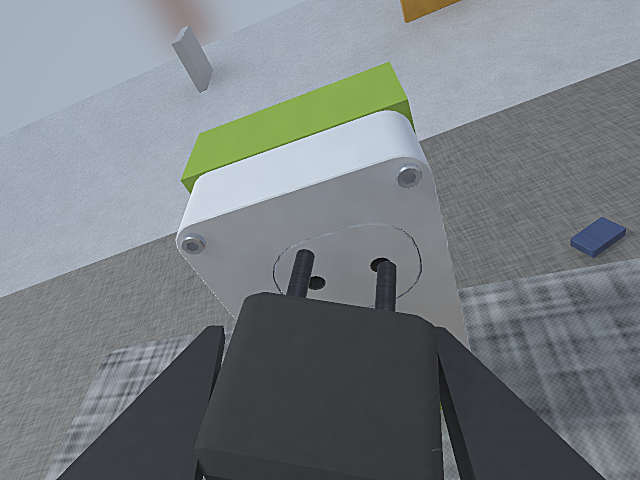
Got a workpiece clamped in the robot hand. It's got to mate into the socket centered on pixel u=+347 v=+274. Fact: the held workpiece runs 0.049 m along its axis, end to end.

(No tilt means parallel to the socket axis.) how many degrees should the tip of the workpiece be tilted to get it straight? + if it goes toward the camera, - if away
-3°

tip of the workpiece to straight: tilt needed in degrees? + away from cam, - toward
+3°

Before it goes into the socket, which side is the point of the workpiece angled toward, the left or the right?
It's angled toward the right.

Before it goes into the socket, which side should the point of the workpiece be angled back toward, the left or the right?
It should be angled back toward the left.

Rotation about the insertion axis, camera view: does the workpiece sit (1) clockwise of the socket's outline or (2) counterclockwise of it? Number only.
1

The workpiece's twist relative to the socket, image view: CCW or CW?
CW

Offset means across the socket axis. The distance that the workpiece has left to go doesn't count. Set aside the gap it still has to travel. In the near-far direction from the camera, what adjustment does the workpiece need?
Move it farther from the camera.
